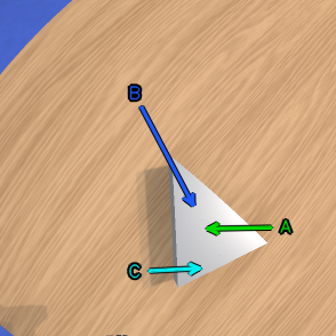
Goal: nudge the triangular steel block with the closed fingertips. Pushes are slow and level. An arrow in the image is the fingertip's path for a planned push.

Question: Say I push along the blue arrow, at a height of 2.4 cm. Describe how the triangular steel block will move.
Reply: It slides along with almost no turn.
